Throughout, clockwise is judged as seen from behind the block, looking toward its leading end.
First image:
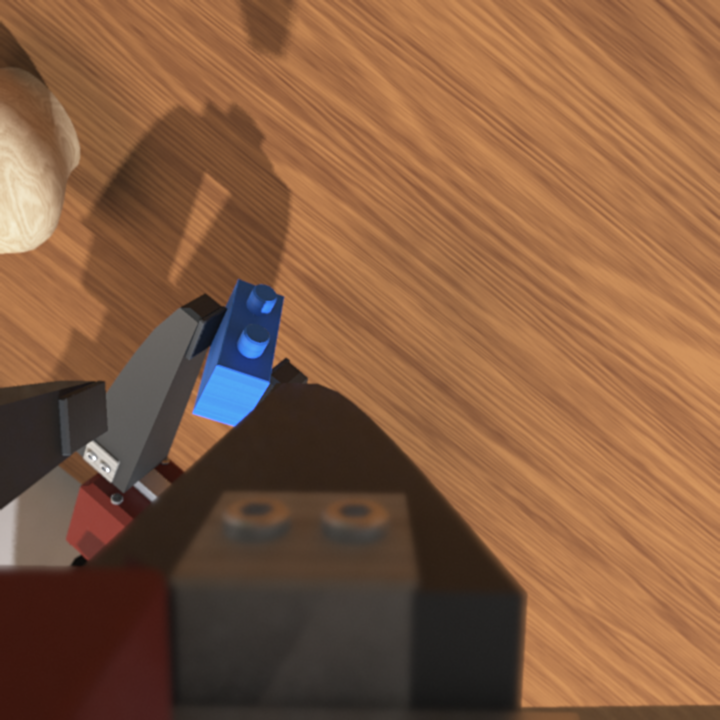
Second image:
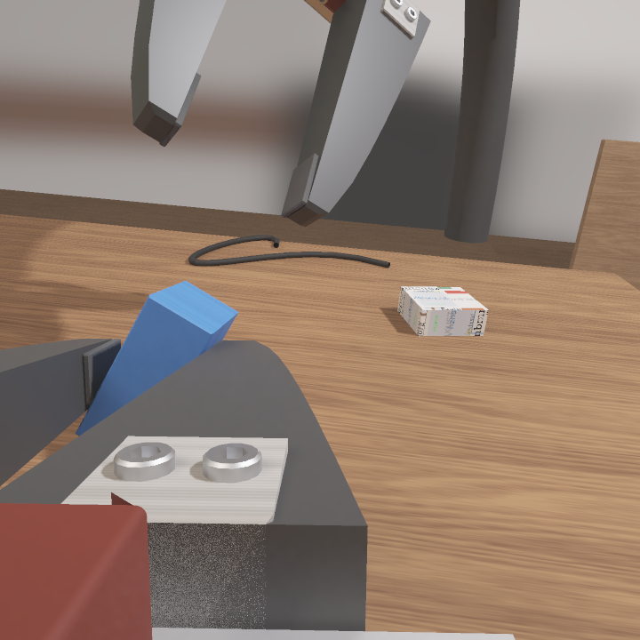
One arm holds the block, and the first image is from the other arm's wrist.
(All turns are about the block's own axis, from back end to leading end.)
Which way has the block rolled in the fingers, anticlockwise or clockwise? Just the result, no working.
Clockwise
